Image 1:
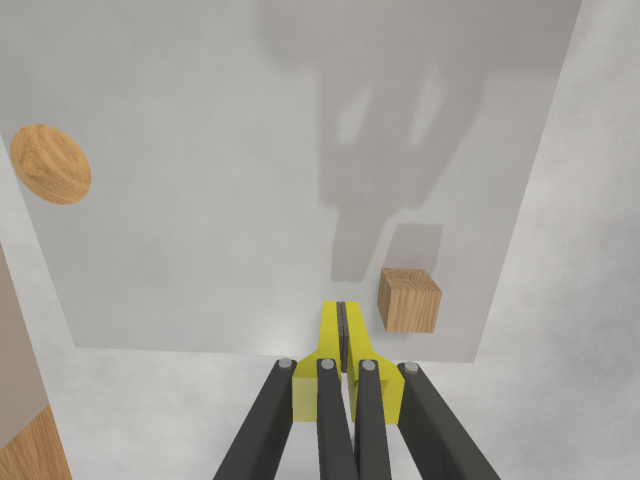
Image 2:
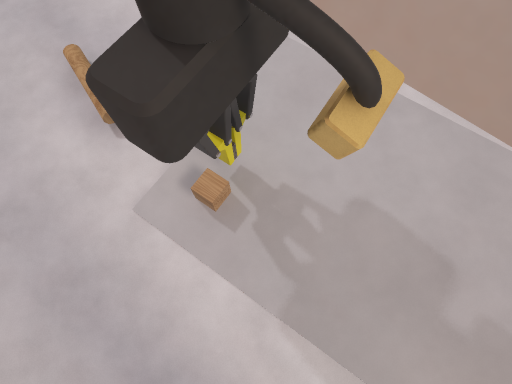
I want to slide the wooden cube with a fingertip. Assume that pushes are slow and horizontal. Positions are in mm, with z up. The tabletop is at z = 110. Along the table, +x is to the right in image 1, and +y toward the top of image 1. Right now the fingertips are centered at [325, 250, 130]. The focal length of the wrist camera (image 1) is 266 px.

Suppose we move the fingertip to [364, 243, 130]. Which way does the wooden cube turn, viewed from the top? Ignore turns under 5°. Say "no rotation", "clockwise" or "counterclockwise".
counterclockwise

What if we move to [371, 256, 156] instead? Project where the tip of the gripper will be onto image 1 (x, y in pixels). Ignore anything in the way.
[449, 344]
